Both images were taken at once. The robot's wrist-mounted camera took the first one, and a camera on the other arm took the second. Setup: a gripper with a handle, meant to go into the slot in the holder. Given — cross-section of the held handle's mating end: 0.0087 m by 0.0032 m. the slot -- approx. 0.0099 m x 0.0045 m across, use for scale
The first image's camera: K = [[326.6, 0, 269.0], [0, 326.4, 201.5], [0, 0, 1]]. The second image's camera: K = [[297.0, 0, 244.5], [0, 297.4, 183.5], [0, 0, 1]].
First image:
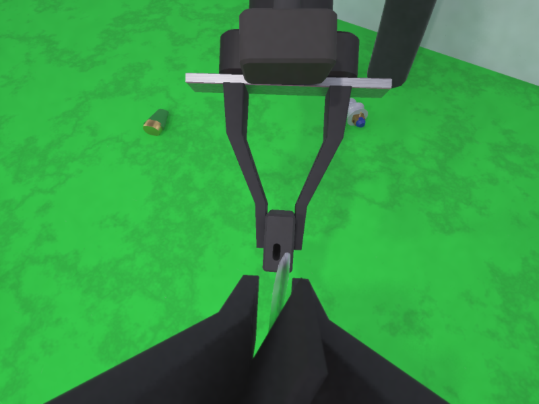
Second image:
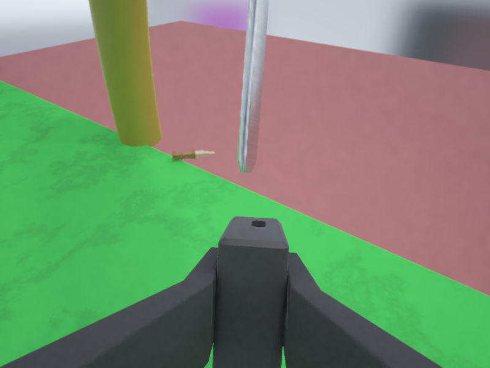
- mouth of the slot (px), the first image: (276, 252)
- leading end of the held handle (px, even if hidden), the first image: (284, 258)
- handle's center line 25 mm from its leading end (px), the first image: (283, 269)
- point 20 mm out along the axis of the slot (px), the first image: (275, 259)
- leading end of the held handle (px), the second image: (246, 172)
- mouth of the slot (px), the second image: (258, 223)
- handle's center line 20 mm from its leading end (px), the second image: (251, 105)
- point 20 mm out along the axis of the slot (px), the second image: (262, 158)
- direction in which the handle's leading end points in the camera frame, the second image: [-0.08, 0.99, 0.09]
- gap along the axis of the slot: 15.4 mm
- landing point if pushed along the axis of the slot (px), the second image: (243, 222)
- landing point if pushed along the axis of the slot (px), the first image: (284, 252)
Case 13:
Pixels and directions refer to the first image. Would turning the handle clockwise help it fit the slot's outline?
No.
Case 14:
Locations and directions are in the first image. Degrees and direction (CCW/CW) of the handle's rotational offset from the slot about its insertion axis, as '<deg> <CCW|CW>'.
26.8 CW
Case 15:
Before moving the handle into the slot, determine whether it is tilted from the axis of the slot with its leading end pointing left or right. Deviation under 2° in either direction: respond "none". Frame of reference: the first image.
none
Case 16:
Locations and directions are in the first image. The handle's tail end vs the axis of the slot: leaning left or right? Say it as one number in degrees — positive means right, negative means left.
-1.3
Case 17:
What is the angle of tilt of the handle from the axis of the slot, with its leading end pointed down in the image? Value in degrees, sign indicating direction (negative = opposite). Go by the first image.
1.7
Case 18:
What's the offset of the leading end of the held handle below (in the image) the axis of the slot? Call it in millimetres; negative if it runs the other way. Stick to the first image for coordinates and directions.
0.5
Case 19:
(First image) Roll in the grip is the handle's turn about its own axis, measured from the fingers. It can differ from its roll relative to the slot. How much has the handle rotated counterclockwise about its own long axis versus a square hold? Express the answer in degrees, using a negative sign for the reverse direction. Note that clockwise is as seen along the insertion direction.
-26.8
